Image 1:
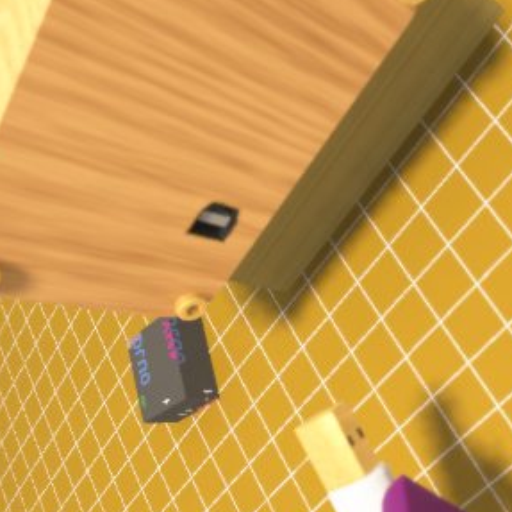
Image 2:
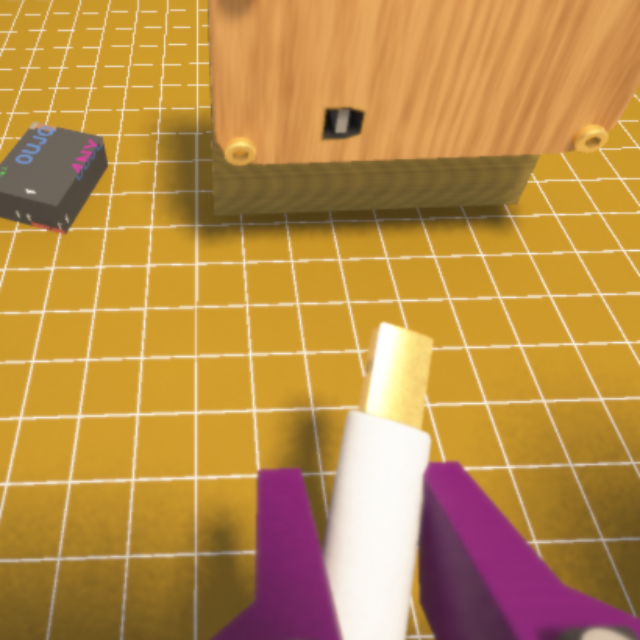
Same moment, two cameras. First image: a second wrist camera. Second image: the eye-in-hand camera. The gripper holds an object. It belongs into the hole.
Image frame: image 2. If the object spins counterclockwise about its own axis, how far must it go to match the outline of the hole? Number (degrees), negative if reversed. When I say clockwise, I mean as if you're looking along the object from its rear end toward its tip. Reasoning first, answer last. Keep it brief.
Across its tip, its midline runs from (377, 325) to (428, 340)
Matched to the hole, that would run from (377, 325) to (428, 340)
So it's rolled about 0°
Answer: 0
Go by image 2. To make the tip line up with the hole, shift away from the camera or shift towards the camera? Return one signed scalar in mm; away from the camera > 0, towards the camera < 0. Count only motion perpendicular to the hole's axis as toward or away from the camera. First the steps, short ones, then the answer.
Image 2: tip at (402, 332), hole at (343, 123)
Image 1: tip at (322, 413), hole at (216, 221)
Let g be the gap along the axis, d the offset away from image 2's camera, and s the offset to the right in image 2
s ≈ 0.0 mm
In image 2 it looks 31.3 mm out along the axis: 0.7 g + 0.72 d = 31.3
In image 1 it looks -0.8 mm across the axis (right is positive): 0.81 d + 0.59 s = -0.8
Solving: g = 45.7 mm, d = -1.0 mm
Answer: 1.0
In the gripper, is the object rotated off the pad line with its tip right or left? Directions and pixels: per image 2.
right
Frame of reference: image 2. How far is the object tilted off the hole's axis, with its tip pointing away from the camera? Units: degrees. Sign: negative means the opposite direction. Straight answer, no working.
-16
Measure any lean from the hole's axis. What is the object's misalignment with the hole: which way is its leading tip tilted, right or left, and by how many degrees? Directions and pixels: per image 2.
Right, 25 degrees
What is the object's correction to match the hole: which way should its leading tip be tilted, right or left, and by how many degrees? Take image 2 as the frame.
Left, 25 degrees
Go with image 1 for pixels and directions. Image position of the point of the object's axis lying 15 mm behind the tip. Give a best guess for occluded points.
(364, 492)
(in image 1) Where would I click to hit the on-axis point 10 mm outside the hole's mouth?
(237, 259)
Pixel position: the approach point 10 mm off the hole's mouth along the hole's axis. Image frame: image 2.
(353, 159)
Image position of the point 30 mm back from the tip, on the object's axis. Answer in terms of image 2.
(363, 578)
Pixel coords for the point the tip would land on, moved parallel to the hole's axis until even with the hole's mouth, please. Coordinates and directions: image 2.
(342, 120)
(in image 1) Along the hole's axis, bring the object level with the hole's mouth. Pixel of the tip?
(210, 221)
